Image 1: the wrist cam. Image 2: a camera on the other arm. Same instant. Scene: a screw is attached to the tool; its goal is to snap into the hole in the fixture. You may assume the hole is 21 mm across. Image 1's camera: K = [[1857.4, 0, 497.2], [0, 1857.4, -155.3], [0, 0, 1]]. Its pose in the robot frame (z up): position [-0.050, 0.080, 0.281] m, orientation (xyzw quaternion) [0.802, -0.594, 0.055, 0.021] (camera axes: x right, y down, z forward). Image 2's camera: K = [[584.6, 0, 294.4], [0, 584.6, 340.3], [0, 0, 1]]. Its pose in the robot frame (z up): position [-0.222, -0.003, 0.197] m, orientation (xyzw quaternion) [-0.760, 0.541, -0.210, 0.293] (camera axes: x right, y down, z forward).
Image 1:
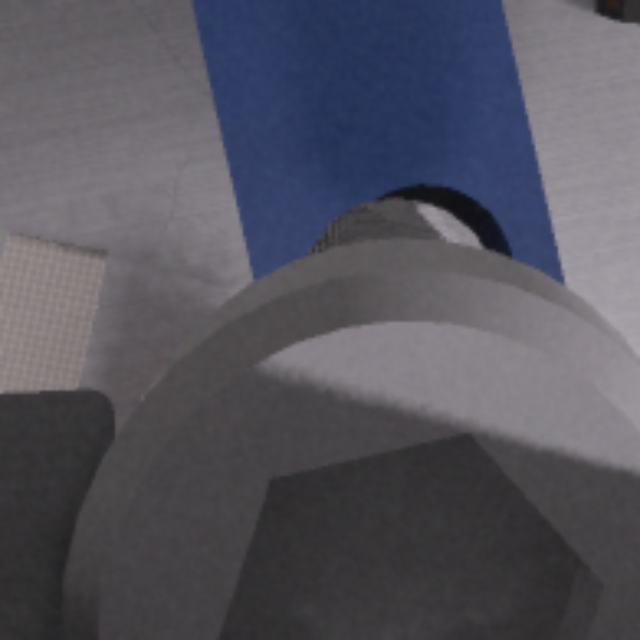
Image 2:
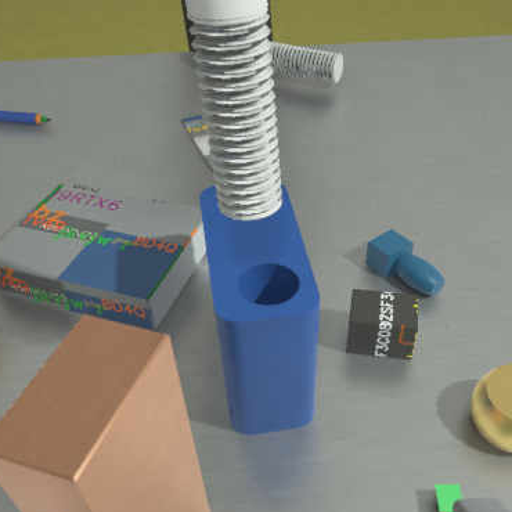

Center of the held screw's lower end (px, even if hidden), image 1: (397, 295)
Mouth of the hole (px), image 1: (423, 275)
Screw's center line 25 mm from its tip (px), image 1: (398, 336)
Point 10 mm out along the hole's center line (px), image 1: (430, 293)
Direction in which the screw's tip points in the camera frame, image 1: [-0.06, 0.10, 0.99]
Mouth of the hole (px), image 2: (268, 283)
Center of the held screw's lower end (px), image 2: (250, 204)
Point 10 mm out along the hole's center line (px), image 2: (267, 260)
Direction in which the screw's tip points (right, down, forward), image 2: [0.05, 0.72, 0.69]
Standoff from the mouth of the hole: 28.9 mm
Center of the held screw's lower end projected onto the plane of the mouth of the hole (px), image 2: (255, 275)
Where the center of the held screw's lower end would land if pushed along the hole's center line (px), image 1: (382, 243)
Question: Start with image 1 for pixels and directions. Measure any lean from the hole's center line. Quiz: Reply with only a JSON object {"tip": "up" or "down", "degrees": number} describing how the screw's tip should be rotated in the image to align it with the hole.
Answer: {"tip": "up", "degrees": 4}
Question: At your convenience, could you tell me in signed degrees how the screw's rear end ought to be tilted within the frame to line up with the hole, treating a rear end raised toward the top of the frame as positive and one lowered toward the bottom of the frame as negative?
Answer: -4°
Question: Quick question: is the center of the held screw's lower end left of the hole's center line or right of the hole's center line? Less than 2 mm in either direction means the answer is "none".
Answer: Left
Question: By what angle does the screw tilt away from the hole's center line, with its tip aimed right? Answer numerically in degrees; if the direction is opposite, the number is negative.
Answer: 3
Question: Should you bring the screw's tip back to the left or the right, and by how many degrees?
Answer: The left, 3°
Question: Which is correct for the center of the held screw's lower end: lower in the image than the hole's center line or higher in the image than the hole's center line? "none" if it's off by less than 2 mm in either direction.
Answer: Higher
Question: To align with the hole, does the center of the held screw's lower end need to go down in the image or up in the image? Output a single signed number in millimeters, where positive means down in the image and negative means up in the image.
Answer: 3.8
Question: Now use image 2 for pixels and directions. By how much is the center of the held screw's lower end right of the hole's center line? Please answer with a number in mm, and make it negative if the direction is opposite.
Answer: -4.4
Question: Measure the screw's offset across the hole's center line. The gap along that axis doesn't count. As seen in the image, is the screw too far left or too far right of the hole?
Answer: Too far left
